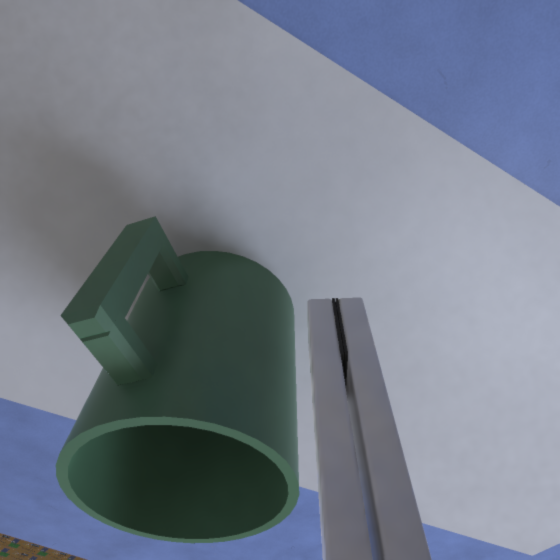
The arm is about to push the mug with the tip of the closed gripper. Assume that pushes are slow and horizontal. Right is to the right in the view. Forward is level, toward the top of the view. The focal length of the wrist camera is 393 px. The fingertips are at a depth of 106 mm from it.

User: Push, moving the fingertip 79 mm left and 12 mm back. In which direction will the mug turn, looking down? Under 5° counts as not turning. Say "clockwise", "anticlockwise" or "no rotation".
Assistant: anticlockwise
